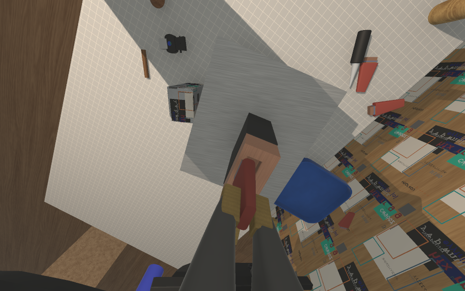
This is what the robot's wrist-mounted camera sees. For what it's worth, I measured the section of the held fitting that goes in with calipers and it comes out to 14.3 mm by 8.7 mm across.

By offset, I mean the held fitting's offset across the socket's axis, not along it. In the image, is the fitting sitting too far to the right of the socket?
No
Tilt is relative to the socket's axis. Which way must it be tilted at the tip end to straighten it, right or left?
right
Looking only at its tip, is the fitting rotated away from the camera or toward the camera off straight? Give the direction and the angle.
Away from the camera, 7°
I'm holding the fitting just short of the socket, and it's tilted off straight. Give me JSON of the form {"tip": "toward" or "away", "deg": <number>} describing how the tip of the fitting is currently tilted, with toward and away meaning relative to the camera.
{"tip": "away", "deg": 7}
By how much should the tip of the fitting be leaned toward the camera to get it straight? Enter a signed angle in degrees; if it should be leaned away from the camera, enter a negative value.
7°
